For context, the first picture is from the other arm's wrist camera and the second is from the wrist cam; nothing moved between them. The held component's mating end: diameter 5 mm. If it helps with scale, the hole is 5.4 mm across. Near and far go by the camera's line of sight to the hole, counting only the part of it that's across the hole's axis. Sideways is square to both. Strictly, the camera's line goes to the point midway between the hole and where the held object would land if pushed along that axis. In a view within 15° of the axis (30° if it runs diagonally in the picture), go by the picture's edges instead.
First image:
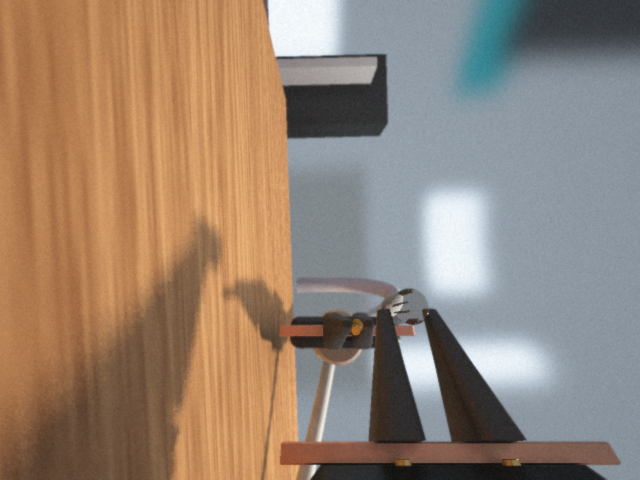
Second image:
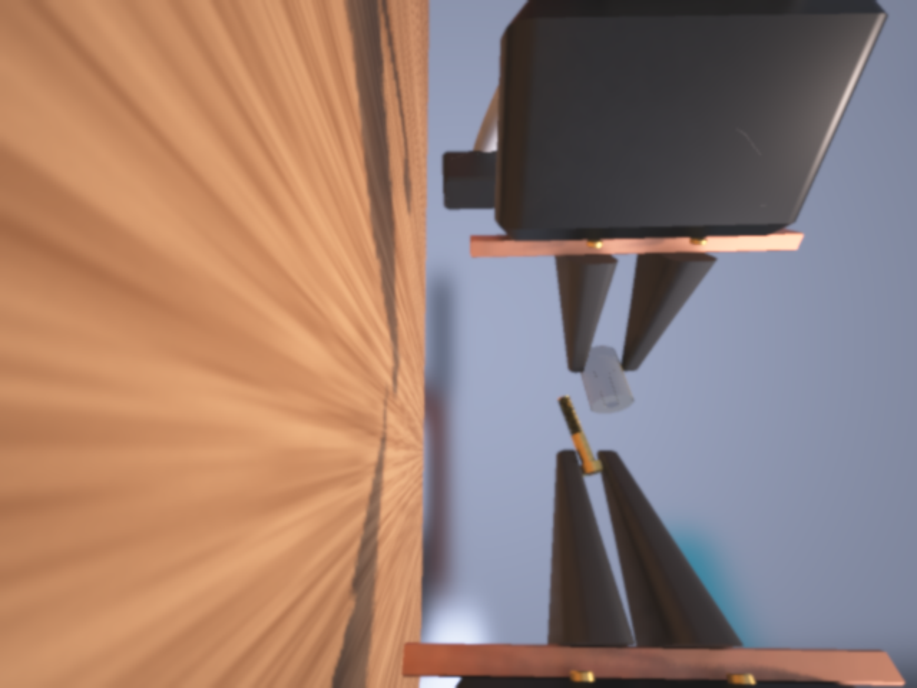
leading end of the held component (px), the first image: [355, 330]
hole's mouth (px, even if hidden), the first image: [396, 308]
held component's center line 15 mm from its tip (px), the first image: [356, 327]
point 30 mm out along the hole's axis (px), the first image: [383, 311]
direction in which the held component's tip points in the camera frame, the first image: [-0.17, -0.22, -0.96]
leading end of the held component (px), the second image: [563, 398]
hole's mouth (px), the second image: [611, 404]
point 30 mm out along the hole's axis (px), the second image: [637, 481]
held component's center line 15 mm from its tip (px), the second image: [578, 437]
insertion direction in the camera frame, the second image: [-0.03, -0.80, 0.60]
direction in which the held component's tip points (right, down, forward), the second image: [-0.21, -0.84, 0.51]
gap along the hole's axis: 2.4 mm
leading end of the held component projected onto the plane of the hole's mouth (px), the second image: [561, 392]
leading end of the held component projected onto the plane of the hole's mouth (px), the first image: [356, 330]

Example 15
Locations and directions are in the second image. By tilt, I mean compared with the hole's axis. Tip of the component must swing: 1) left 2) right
2

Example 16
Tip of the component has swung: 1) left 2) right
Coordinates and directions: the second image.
1

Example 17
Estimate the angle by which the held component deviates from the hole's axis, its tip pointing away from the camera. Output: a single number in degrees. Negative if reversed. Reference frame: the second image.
-9

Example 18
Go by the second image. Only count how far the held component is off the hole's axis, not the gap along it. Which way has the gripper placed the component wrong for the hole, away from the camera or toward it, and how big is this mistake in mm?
Toward the camera, 20.0 mm.

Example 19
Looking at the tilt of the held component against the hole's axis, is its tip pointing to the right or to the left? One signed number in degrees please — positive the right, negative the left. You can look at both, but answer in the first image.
-10

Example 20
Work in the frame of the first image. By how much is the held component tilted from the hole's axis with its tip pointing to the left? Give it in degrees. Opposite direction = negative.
10
